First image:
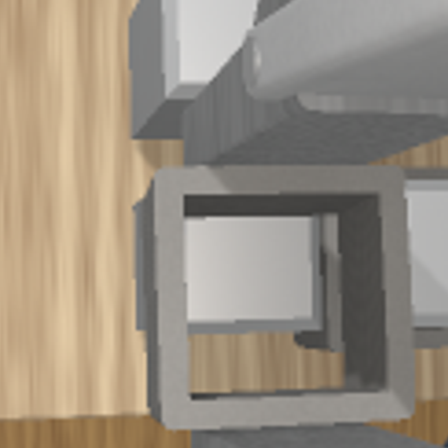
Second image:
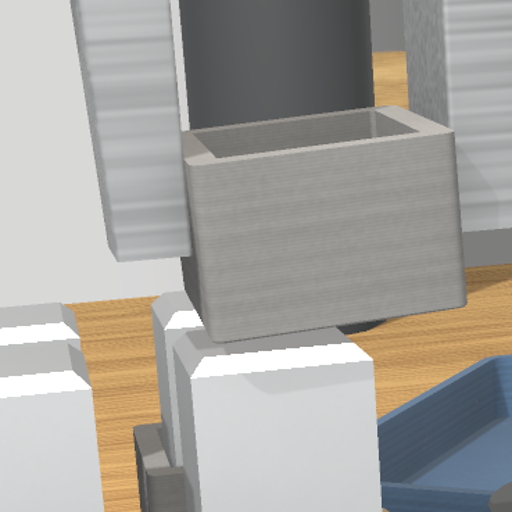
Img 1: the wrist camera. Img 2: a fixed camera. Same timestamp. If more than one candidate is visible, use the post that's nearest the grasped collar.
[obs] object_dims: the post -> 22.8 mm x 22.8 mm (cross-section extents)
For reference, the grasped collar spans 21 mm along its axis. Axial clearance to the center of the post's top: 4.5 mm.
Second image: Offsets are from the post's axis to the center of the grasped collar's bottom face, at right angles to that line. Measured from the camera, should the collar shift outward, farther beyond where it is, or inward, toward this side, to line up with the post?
Inward
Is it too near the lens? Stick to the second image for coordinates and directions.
No
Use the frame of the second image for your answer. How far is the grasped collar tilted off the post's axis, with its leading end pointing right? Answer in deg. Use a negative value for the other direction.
+2
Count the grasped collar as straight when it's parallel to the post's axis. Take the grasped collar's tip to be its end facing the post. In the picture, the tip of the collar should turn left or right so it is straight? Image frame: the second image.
left
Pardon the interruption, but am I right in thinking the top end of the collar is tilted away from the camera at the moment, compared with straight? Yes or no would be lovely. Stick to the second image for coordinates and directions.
No
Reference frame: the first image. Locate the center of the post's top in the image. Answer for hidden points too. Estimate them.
(249, 255)
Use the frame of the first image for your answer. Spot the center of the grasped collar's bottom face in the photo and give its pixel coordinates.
(256, 303)
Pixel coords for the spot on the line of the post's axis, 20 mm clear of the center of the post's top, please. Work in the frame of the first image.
(286, 247)
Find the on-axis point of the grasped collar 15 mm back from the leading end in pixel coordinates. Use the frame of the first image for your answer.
(277, 297)
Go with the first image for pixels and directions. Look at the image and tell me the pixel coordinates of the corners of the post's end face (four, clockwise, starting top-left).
(183, 191), (308, 190), (312, 317), (187, 321)
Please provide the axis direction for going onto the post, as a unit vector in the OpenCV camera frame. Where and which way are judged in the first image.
[-0.14, 0.00, 0.99]
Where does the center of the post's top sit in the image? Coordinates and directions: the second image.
(267, 336)
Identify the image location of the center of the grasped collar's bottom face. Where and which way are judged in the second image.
(318, 297)
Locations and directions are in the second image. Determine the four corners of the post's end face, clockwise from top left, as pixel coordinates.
(187, 331), (324, 317), (353, 342), (203, 357)
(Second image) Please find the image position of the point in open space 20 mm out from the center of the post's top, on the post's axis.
(255, 181)
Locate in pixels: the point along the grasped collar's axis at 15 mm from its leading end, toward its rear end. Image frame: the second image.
(306, 183)
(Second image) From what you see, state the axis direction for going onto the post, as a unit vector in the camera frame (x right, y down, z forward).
[0.06, 0.97, 0.24]
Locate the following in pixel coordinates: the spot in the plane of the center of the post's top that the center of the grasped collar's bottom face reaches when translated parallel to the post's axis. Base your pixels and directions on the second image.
(320, 331)
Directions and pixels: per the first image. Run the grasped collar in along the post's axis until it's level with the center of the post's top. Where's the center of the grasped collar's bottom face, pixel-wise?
(249, 303)
